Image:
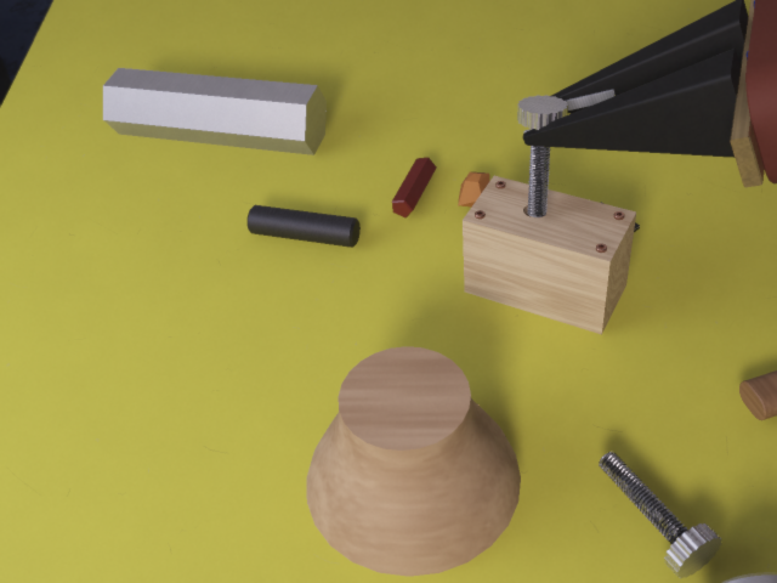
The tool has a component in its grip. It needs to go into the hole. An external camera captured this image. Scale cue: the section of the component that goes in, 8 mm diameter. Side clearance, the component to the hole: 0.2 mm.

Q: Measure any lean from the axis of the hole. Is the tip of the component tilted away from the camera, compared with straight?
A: No

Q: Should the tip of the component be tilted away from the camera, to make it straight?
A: Yes

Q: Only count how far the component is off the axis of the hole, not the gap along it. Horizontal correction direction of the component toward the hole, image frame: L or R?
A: L

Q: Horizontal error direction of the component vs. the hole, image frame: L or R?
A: R

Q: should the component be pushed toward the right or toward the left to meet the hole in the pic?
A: toward the left

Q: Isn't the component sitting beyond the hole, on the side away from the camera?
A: No

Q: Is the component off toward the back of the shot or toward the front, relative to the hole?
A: Toward the front
